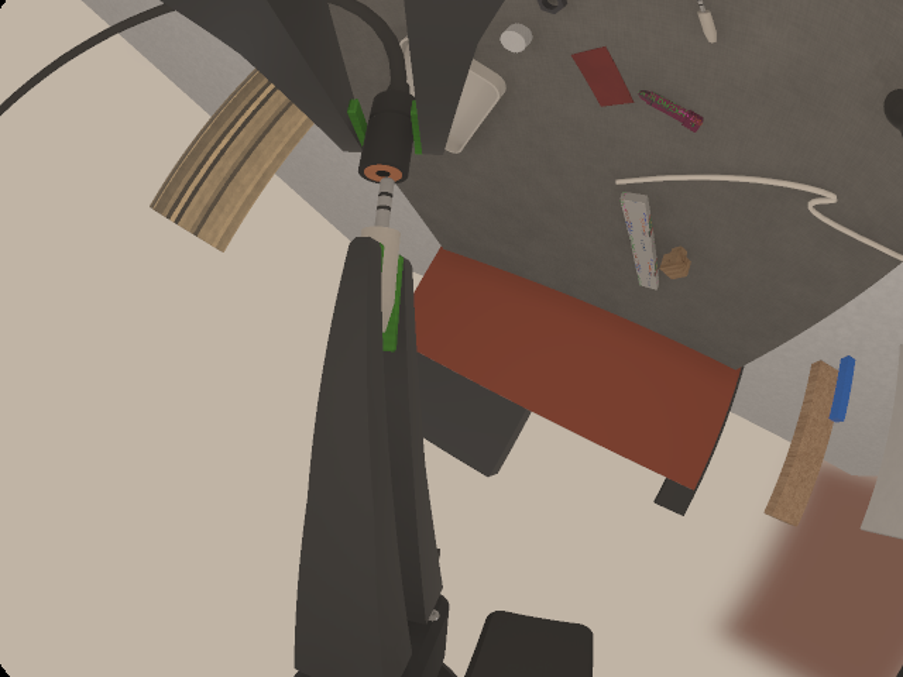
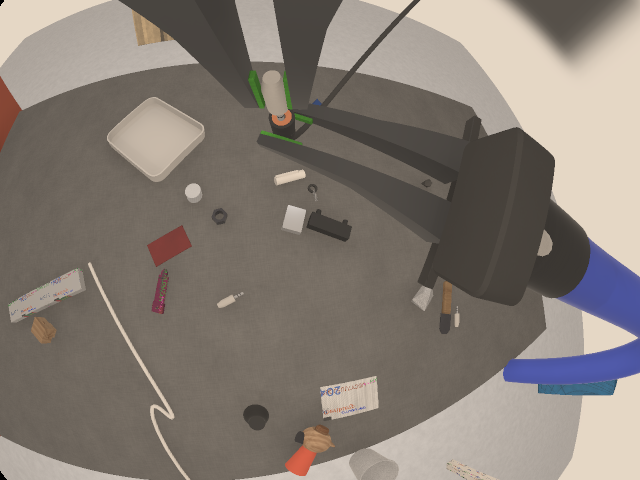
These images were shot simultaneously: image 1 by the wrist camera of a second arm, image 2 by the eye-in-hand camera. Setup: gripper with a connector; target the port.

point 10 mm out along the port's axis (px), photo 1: [377, 209]
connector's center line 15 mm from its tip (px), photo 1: [380, 236]
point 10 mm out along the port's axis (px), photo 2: [280, 108]
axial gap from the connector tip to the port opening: 2 mm
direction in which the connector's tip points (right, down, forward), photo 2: [-0.07, -0.08, 0.99]
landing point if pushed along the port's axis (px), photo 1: [388, 173]
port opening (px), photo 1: [383, 173]
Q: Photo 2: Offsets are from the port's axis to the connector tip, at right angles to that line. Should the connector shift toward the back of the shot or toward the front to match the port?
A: Toward the back
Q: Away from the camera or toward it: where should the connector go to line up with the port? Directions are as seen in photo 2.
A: Away from it
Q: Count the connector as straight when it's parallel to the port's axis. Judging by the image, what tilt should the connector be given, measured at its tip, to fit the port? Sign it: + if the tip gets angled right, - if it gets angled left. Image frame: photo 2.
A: -2°
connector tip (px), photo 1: [387, 179]
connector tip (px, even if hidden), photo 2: [281, 118]
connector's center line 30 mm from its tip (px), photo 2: [273, 87]
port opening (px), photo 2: [281, 116]
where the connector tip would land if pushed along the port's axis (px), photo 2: [281, 119]
